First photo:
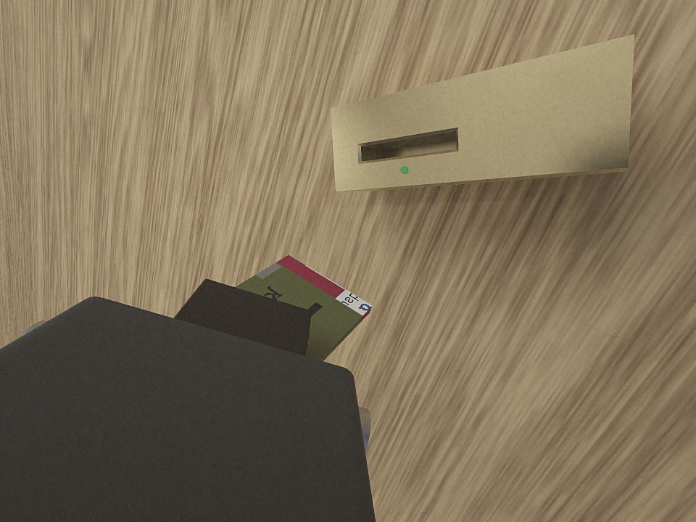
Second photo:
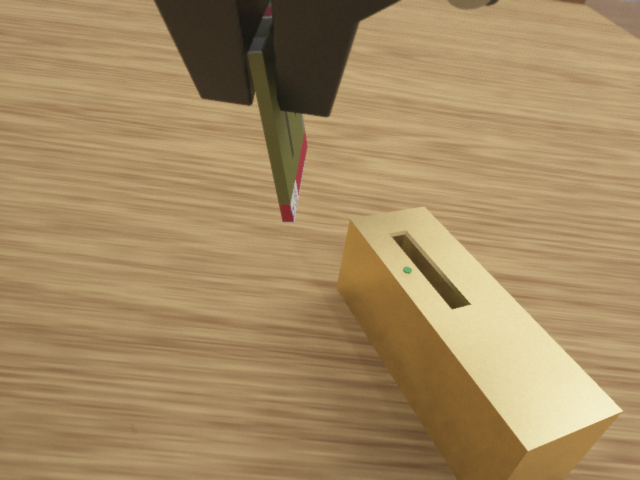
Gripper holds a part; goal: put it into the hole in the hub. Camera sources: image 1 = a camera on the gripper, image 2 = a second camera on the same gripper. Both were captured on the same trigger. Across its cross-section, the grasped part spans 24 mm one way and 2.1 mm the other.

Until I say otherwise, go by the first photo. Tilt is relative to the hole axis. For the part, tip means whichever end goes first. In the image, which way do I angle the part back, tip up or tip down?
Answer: Tip down

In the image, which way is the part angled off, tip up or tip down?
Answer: Tip up

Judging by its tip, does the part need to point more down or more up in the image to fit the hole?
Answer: down

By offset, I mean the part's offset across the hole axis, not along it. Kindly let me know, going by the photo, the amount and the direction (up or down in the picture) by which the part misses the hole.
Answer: Down, 30.0 mm

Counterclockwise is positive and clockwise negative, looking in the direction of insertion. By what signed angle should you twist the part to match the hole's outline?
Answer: +28.5°

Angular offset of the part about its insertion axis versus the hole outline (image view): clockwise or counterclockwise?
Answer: clockwise

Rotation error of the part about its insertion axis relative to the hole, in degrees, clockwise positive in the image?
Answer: +28.5

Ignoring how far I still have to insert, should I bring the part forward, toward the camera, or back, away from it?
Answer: I should bring it forward.

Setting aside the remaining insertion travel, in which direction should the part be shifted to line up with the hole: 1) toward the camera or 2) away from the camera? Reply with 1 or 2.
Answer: 1

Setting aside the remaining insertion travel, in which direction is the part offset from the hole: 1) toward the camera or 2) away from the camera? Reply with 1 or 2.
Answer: 2
